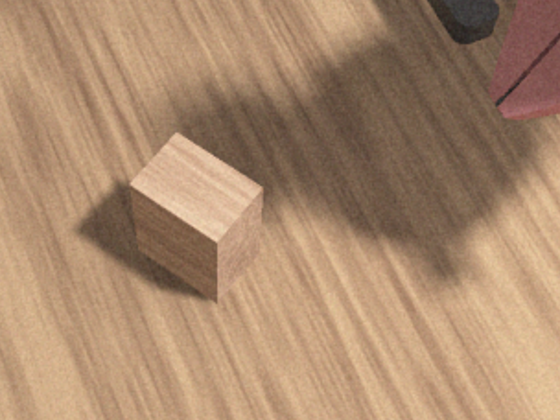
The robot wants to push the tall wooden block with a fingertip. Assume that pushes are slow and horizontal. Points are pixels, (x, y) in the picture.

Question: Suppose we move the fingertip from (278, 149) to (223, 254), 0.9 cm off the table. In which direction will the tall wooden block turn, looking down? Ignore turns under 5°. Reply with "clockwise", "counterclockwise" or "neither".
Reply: clockwise
